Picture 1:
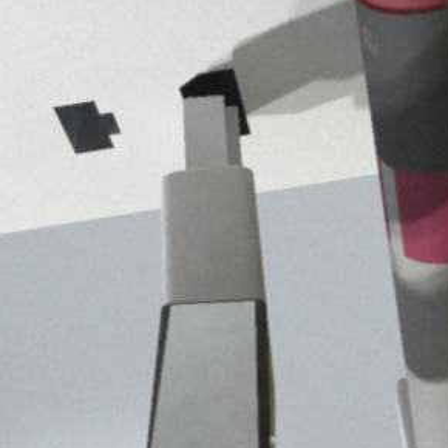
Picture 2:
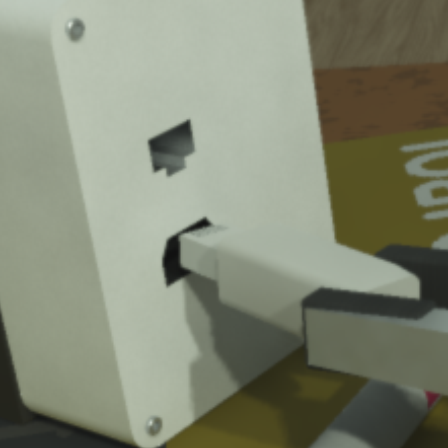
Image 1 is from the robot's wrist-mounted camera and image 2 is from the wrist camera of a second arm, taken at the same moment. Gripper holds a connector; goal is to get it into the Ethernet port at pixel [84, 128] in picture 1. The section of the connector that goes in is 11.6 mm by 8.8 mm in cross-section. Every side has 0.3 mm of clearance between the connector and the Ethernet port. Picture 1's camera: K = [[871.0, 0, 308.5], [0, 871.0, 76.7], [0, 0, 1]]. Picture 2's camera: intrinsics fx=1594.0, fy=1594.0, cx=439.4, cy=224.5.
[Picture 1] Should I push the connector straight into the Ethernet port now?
Not yet. Tilt the connector's tail end 3° to the left and 9° nearer to the camera, pivoting on its leading end. Turn it 8° anticlockwise, as seen from its tail end. Move the connector 20.1 mm to the left and 7.3 mm further from the camera. Then guide it straight in.

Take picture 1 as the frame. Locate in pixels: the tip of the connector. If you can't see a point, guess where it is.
(205, 116)

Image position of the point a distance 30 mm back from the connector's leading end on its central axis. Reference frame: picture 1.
(215, 281)

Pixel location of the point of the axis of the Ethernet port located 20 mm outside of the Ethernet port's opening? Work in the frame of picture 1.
(72, 220)

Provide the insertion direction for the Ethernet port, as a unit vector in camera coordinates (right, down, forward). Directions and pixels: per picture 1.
[-0.09, -0.68, 0.73]

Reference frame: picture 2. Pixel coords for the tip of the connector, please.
(202, 243)

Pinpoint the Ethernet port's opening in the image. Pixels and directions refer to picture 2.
(172, 145)

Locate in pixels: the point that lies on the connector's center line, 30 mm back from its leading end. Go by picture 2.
(299, 281)

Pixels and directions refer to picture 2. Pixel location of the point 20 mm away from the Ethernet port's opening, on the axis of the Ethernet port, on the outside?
(247, 160)

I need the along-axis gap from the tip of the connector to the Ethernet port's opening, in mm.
2.9 mm

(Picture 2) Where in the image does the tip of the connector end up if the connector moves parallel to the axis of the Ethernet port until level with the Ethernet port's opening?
(192, 241)

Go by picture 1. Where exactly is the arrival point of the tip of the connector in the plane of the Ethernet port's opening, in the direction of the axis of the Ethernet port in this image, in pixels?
(205, 104)

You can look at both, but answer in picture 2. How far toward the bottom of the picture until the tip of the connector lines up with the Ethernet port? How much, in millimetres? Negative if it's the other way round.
-17.9
